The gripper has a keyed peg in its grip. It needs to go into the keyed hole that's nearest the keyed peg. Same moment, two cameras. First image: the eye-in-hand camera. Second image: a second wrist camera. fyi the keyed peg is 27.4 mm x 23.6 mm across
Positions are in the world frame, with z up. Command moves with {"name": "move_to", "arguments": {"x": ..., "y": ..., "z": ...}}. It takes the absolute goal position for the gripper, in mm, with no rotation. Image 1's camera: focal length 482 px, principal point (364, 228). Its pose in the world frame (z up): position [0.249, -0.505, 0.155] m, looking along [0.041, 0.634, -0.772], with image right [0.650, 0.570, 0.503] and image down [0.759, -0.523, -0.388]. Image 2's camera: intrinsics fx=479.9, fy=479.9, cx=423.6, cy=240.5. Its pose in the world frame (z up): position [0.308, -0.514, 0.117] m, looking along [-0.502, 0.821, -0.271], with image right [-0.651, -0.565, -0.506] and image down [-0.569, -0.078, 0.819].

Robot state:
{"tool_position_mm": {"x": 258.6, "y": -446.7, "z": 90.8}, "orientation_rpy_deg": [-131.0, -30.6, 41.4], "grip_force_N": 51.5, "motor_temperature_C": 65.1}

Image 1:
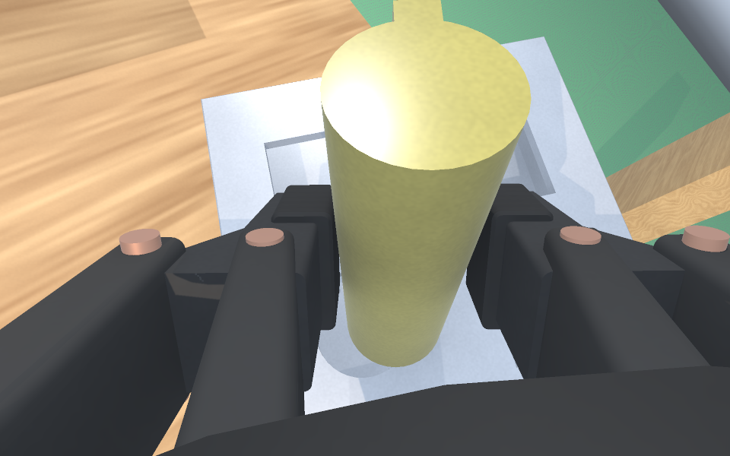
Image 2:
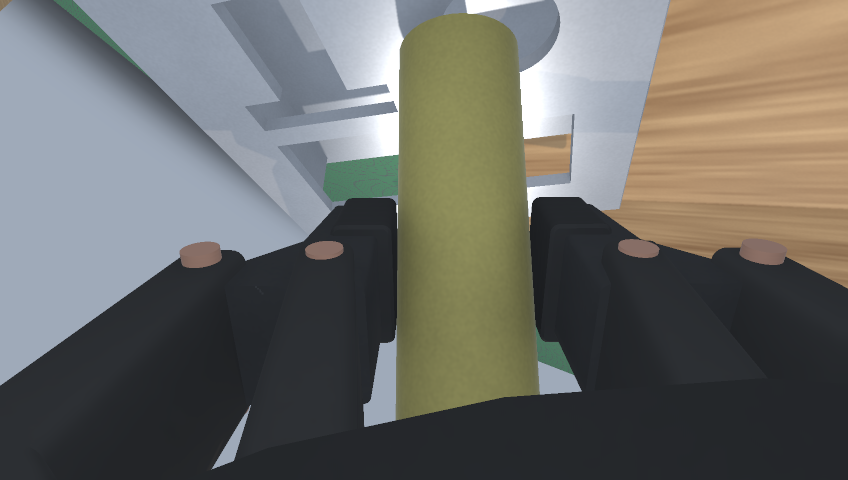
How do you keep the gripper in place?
{"name": "move_to", "arguments": {"x": 258.6, "y": -446.7, "z": 90.8}}
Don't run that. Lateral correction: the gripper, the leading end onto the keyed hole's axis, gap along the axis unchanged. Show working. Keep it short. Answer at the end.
Now at {"x": 258.6, "y": -446.7, "z": 90.8}
Move by {"x": -4.0, "y": -5.9, "z": -4.1}
x: 258.6 - 4.0 = 254.6
y: -446.7 - 5.9 = -452.6
z: 90.8 - 4.1 = 86.7
=> {"name": "move_to", "arguments": {"x": 254.6, "y": -452.6, "z": 86.7}}
